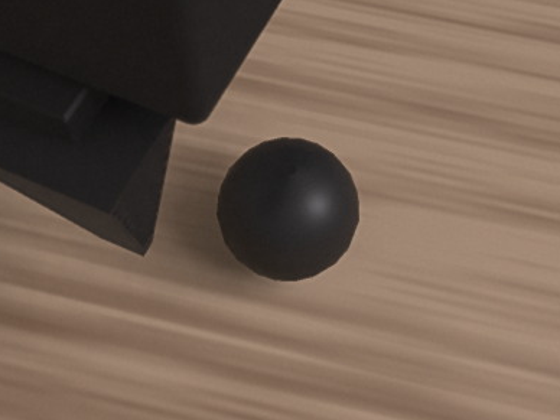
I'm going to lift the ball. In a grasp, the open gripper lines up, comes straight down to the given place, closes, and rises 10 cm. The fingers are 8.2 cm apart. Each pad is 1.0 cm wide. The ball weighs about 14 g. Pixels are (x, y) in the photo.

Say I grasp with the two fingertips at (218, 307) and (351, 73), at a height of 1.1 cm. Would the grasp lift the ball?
Yes.
